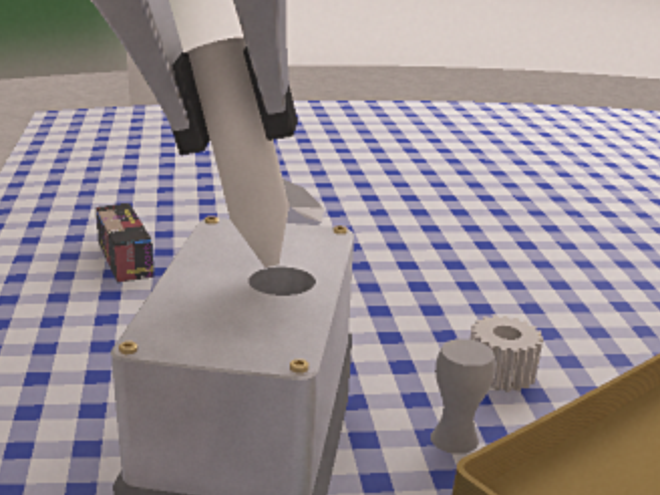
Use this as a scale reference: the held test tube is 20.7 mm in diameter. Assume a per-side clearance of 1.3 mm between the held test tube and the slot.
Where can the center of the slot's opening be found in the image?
(282, 280)

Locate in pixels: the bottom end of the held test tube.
(271, 265)

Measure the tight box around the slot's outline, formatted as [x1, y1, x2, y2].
[248, 266, 315, 295]

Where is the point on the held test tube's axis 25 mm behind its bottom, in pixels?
(255, 194)

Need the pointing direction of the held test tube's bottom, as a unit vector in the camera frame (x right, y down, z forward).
[0.25, 0.95, 0.21]

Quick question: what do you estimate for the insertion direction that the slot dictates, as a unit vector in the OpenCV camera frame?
[0.06, 0.85, 0.52]

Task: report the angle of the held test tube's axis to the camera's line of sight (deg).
83

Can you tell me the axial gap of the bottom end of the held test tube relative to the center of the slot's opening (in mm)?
4.9

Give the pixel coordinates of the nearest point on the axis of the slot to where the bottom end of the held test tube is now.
(282, 267)

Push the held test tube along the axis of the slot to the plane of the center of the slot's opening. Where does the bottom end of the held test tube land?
(271, 278)

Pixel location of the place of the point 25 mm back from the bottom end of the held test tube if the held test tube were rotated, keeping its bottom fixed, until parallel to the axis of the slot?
(272, 196)

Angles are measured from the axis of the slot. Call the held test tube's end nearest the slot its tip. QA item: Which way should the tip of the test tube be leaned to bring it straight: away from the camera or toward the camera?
The tip should be leaned 17° away from the camera.

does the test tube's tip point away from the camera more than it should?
no

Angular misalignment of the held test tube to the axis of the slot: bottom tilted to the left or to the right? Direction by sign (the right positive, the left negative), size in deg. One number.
13

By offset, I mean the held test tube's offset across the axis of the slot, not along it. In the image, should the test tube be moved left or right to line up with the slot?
Right

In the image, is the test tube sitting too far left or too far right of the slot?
Left
